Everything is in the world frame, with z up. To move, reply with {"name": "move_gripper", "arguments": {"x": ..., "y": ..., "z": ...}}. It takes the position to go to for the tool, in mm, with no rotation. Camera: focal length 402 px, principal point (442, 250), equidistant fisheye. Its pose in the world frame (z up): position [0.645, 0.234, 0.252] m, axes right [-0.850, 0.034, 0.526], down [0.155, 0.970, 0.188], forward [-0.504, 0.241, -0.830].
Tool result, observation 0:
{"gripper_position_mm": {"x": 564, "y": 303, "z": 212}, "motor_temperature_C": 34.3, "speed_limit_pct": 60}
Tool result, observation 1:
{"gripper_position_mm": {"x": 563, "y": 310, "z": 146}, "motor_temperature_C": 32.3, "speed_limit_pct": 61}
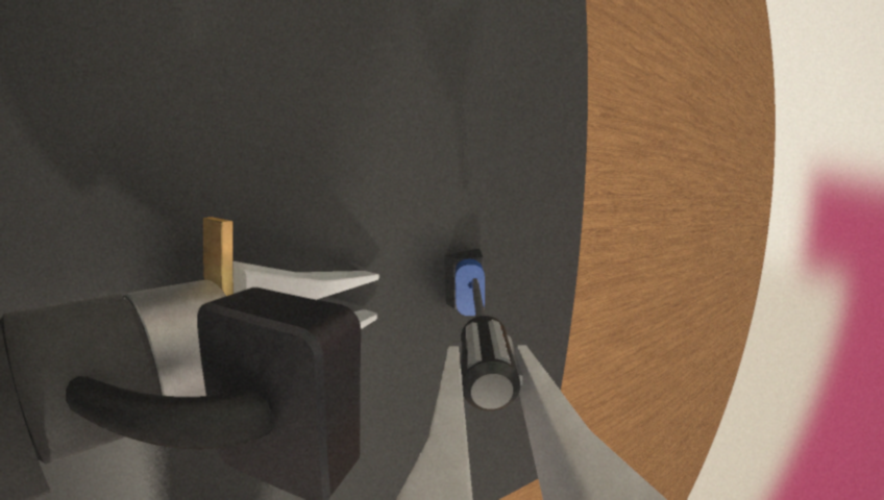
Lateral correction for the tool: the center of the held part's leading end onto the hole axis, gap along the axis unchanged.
{"name": "move_gripper", "arguments": {"x": 563, "y": 322, "z": 146}}

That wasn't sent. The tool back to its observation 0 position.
{"name": "move_gripper", "arguments": {"x": 564, "y": 303, "z": 212}}

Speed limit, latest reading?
61%
